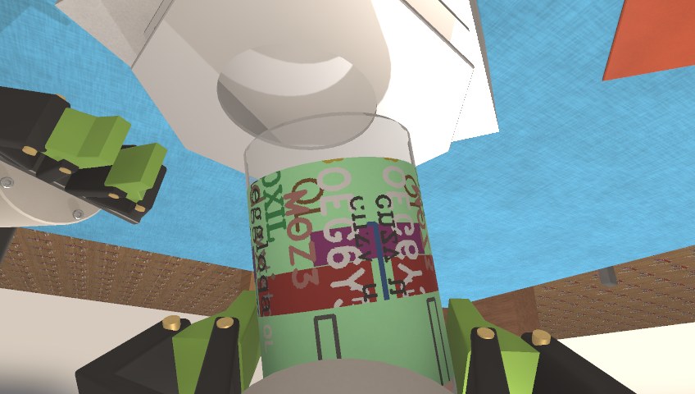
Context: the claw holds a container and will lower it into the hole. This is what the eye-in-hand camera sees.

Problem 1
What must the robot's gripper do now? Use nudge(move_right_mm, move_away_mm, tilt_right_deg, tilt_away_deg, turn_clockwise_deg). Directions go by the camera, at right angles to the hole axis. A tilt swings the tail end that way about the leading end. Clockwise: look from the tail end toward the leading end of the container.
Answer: nudge(-12.1, 5.3, -12, -13, 0)
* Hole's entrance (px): x=298, y=105
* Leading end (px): x=327, y=145
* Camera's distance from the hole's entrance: 16.4 cm
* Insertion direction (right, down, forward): [0.04, -0.89, 0.46]
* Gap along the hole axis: 20.5 mm
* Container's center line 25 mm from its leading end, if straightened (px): x=322, y=209
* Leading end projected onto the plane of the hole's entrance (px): x=330, y=100
